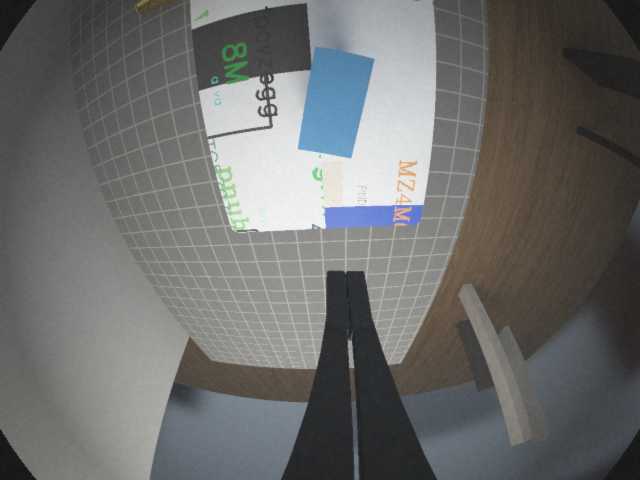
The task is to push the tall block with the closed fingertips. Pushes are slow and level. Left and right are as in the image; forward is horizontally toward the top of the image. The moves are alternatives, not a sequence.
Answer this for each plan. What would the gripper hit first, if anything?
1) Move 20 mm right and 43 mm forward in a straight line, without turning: Nothing
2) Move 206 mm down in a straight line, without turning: The tall block
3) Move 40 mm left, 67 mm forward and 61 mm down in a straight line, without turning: Nothing
